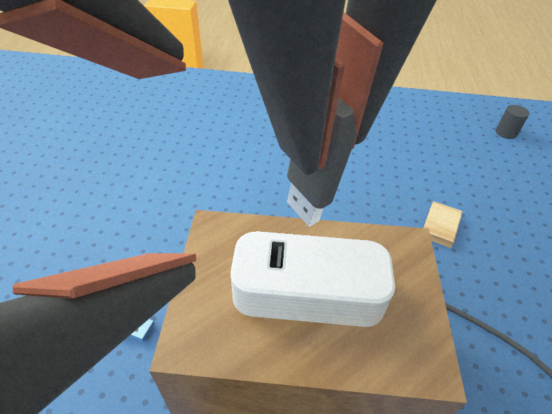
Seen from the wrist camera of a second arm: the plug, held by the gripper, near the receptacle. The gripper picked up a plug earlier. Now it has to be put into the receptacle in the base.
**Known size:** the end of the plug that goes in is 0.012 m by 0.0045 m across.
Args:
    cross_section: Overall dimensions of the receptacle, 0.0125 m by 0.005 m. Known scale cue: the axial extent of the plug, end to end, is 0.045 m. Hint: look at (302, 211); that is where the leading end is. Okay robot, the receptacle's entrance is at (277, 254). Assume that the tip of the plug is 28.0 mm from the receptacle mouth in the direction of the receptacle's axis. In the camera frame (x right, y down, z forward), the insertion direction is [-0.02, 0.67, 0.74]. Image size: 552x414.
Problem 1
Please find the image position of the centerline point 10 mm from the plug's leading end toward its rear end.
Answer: (308, 192)
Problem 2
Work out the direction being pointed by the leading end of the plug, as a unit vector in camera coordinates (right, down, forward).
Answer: [-0.10, 0.58, 0.81]
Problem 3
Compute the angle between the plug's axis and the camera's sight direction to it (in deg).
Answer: 38°
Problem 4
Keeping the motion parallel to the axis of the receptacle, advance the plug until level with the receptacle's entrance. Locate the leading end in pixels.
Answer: (297, 261)
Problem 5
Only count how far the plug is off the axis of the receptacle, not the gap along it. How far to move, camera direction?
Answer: 2.2 mm away from the camera.
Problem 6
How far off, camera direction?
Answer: 2.2 mm too close to the camera.
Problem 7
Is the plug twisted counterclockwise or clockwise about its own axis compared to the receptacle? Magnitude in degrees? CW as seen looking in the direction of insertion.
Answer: counterclockwise, 42°
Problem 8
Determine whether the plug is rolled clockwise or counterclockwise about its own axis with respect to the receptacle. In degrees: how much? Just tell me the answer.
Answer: counterclockwise, 42°
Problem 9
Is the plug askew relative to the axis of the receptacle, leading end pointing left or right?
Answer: left
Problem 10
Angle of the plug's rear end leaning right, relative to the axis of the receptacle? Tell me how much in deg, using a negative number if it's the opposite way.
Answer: 5
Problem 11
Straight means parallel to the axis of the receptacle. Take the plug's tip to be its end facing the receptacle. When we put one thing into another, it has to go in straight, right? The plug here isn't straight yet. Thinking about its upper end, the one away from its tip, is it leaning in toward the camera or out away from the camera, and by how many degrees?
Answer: In toward the camera, 6 degrees.
